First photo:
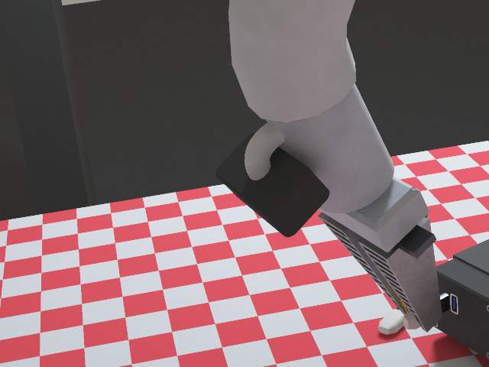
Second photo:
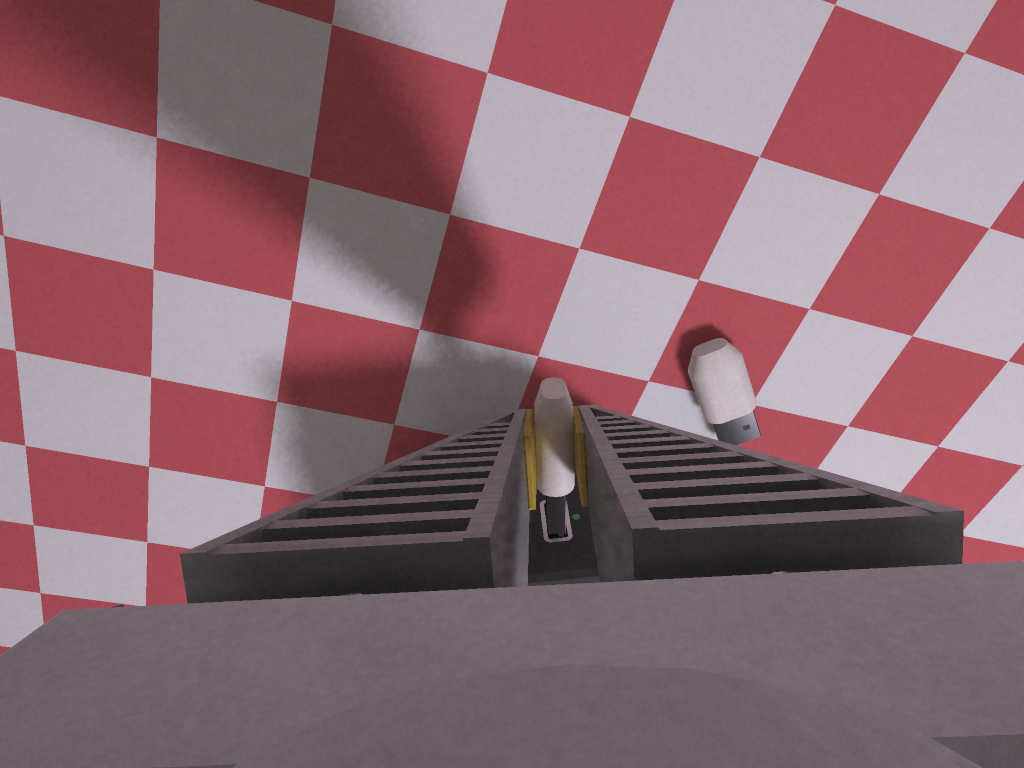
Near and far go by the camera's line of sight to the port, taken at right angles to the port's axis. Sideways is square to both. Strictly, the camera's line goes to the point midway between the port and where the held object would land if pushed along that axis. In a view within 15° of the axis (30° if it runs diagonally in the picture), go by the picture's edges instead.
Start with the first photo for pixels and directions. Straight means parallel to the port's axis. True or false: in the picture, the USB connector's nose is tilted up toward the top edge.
True
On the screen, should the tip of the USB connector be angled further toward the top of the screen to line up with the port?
No
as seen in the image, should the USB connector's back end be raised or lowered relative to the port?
it should be raised.
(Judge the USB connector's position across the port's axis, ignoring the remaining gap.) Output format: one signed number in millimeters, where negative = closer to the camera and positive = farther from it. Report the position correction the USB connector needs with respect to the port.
3.6
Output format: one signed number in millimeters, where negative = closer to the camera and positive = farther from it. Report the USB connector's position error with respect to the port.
-3.6
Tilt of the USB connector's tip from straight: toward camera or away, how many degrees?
Toward, 6°
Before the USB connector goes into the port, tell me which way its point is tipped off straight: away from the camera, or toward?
Toward
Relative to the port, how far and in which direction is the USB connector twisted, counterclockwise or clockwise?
It's twisted 4° clockwise.
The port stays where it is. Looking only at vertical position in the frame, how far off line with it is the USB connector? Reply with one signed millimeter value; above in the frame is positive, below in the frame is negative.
+3.9 mm
